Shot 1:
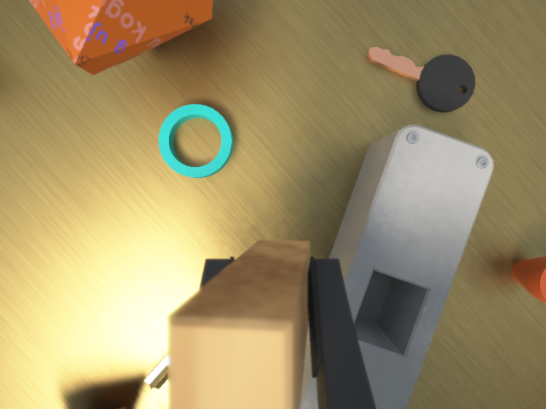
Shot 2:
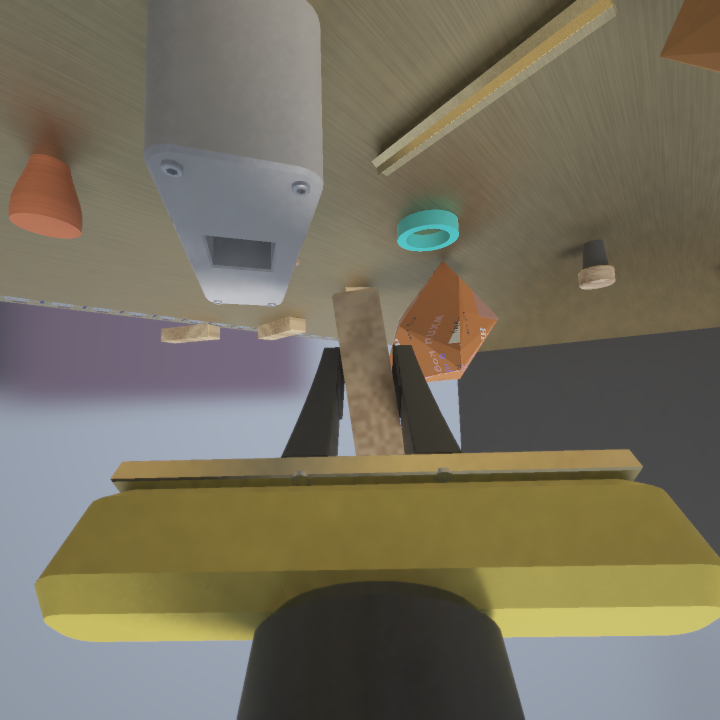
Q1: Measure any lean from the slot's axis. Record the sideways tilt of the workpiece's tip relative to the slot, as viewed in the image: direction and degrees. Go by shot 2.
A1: Left, 7°
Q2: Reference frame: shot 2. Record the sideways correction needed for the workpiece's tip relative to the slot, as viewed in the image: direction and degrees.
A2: Right, 7°
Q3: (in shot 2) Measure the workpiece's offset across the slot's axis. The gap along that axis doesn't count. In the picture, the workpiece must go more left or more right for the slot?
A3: More left
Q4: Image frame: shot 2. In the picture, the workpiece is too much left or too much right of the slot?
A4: Too much right
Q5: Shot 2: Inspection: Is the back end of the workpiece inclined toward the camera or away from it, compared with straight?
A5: The back end is inclined 2° toward the camera.
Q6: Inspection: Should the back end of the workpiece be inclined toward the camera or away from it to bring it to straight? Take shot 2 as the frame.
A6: The back end should be inclined 2° away from the camera.
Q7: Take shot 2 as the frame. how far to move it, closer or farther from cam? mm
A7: closer, 10 mm
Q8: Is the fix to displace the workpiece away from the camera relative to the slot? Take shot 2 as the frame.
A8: No
